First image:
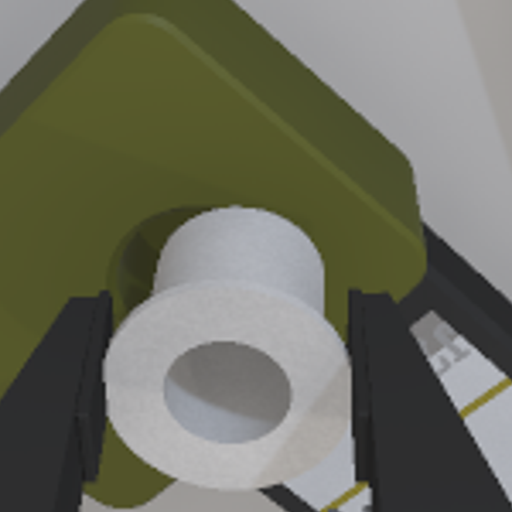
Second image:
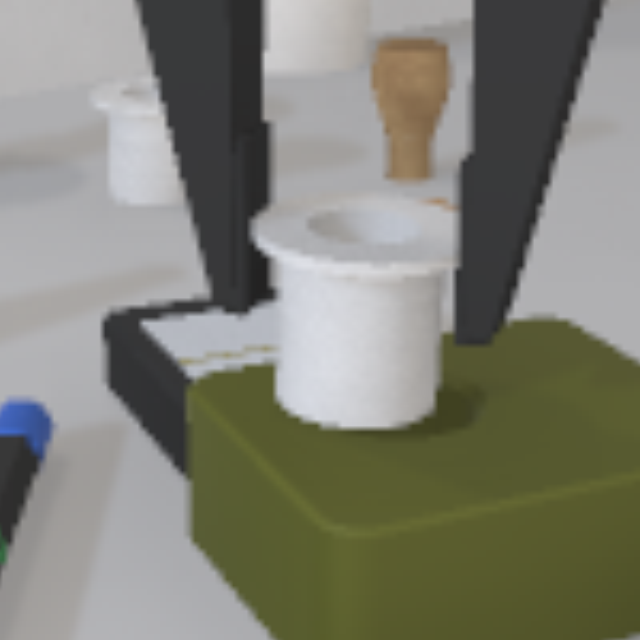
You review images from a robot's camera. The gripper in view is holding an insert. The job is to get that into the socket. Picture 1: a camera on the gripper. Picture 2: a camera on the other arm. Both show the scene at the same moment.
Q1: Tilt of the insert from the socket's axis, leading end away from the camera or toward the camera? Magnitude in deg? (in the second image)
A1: Away, 1°

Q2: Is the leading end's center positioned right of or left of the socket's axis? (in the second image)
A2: Left
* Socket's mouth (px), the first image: (200, 287)
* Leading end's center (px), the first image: (240, 279)
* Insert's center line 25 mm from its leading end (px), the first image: (228, 382)
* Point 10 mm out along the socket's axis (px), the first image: (196, 326)
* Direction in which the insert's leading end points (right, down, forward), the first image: [0.10, -0.56, 0.82]
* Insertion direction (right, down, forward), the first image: [0.06, -0.56, 0.83]
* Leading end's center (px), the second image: (355, 394)
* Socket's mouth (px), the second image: (396, 400)
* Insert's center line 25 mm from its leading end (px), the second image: (363, 242)
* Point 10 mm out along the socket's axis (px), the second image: (397, 339)
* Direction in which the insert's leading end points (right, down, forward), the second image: [-0.03, 0.94, 0.34]
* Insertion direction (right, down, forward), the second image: [0.00, 0.95, 0.33]
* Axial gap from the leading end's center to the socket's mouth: 0.7 mm
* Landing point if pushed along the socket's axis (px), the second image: (355, 398)
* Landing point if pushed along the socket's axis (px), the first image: (240, 277)
